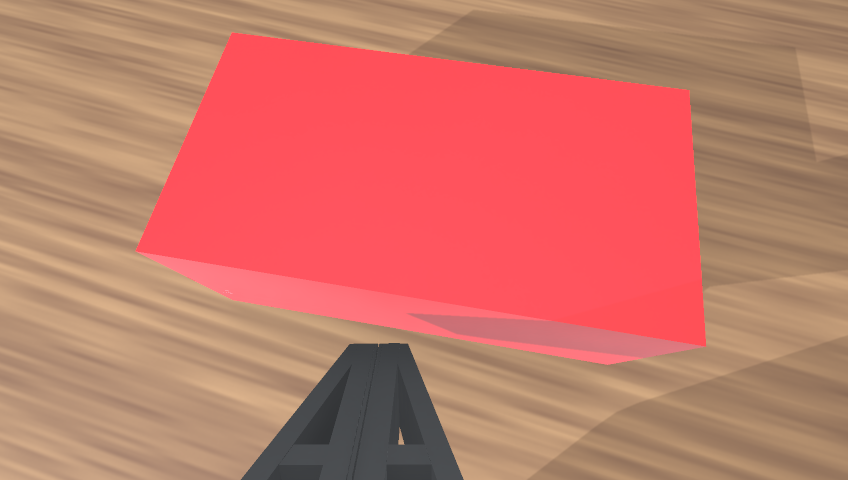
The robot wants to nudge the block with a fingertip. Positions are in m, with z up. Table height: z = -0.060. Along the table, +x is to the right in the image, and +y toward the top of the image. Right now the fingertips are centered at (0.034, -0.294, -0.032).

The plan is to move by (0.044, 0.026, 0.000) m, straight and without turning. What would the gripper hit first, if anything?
The block

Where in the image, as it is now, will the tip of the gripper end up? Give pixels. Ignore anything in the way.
(574, 255)

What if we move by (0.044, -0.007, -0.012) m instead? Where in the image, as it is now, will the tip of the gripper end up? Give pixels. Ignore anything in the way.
(575, 406)
